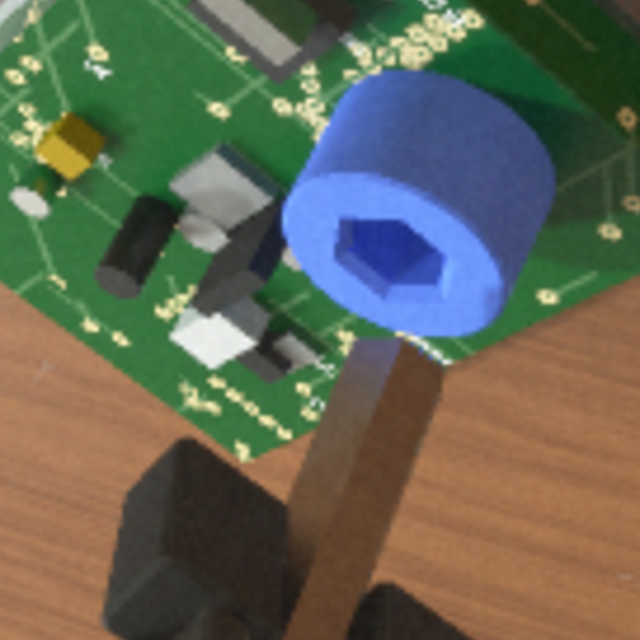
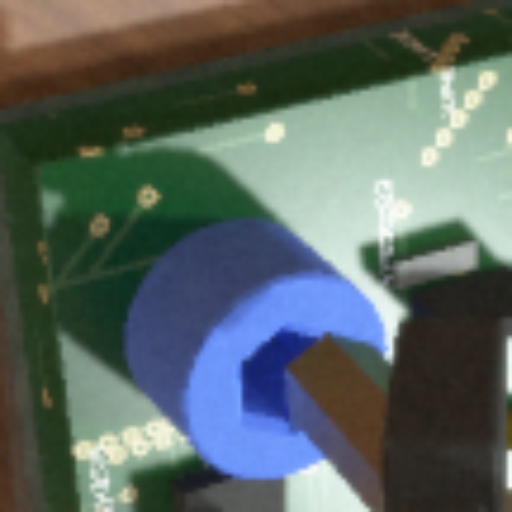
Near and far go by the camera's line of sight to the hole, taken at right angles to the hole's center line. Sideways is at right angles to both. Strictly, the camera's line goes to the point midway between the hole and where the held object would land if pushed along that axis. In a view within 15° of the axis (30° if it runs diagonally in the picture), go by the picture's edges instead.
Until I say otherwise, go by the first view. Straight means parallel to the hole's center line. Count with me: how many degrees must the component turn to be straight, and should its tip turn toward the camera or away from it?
3.6 degrees, toward the camera.
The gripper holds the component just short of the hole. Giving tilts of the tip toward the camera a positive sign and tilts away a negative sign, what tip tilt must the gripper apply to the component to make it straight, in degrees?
+3.6°
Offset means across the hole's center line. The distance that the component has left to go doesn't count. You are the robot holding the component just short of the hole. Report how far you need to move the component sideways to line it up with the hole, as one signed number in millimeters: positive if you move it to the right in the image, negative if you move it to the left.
-4 mm
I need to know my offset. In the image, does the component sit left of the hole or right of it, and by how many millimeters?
Right of it, 4 mm
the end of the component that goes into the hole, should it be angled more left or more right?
right
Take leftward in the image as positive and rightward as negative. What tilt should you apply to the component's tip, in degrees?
-3.0°
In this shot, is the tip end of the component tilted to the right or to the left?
It's tilted to the left.
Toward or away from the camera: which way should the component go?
Toward the camera
